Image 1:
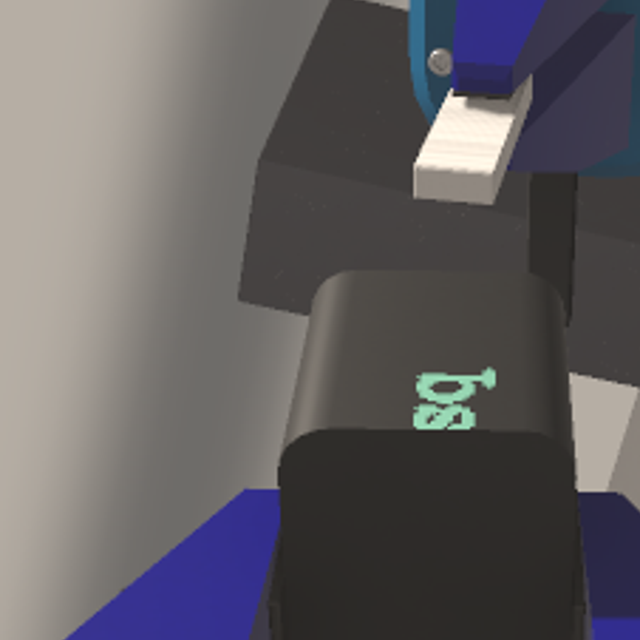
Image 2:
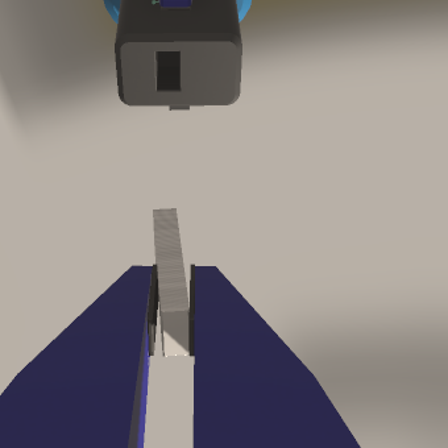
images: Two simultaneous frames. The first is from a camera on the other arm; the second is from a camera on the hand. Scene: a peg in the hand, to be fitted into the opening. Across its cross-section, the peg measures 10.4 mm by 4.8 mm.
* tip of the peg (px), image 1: [453, 186]
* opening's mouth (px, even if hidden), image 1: [448, 451]
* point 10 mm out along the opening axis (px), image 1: [450, 396]
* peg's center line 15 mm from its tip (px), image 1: [474, 135]
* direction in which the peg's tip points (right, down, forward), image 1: [-0.18, 0.56, -0.81]
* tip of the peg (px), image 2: [165, 229]
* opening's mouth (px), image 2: [167, 71]
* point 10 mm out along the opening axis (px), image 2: [167, 91]
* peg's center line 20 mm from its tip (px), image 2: [171, 287]
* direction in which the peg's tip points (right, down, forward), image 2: [-0.09, -0.52, 0.85]
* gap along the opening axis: 62 mm
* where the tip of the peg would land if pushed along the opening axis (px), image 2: [168, 75]
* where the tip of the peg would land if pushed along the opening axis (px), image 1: [437, 449]

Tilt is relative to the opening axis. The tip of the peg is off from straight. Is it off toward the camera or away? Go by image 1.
away

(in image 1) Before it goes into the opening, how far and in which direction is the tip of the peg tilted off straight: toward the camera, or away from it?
5° away from the camera

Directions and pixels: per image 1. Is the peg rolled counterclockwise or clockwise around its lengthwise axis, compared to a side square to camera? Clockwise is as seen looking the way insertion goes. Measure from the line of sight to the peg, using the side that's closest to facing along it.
clockwise

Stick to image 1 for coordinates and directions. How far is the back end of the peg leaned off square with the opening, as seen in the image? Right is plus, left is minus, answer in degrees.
10°
